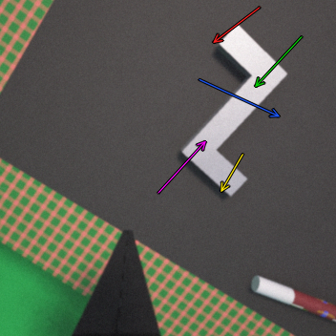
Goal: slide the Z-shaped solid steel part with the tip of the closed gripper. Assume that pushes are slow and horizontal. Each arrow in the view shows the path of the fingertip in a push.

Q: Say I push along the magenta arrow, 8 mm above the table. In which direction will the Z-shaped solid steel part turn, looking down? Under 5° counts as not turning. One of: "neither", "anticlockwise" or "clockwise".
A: neither
